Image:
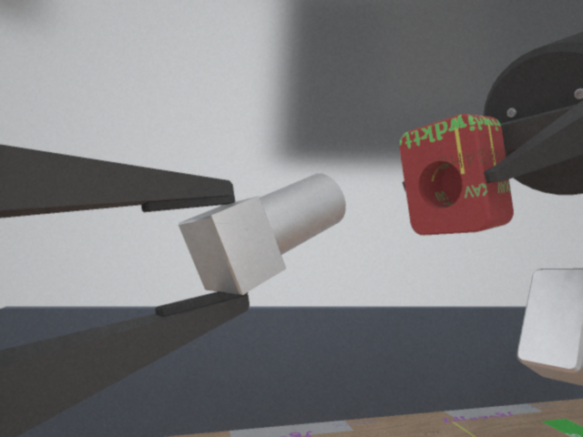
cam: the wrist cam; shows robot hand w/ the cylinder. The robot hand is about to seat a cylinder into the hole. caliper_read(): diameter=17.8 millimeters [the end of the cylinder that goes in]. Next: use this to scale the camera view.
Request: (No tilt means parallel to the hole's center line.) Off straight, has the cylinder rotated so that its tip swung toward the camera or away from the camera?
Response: Away from the camera
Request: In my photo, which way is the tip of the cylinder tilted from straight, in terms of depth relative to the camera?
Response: Away from the camera
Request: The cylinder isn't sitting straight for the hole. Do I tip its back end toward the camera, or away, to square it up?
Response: Away
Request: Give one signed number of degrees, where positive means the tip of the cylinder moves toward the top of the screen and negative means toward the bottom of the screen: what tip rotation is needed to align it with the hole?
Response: -15
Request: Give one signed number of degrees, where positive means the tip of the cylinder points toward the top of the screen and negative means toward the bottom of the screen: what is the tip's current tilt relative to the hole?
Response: 15
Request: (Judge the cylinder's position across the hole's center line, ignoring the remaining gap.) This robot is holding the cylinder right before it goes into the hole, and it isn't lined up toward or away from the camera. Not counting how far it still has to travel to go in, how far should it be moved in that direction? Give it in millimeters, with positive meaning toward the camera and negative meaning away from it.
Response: +3 mm
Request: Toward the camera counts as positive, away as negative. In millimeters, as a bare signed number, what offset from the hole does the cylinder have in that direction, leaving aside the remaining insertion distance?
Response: -3
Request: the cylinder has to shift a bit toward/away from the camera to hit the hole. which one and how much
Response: toward, 3 mm
